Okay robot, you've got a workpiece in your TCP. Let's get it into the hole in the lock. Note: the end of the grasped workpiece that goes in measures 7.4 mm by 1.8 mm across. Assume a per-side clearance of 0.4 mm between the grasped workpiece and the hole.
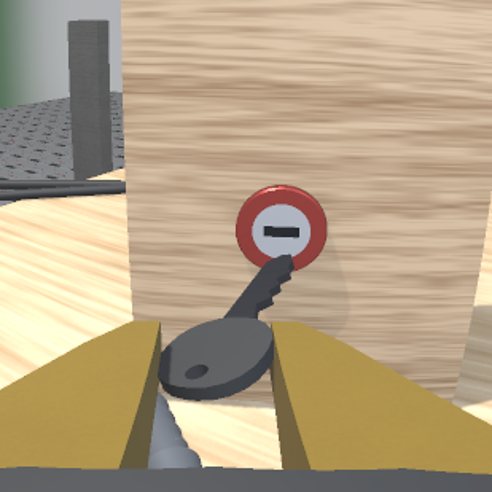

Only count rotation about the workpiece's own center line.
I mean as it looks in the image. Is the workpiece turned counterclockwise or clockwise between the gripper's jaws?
Counterclockwise

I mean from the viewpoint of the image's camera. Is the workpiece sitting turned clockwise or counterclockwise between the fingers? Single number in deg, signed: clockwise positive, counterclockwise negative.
-20

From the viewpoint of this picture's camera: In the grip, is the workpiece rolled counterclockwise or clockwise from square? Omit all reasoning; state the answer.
Counterclockwise

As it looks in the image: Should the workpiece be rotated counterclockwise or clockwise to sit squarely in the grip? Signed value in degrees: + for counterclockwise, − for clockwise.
-20
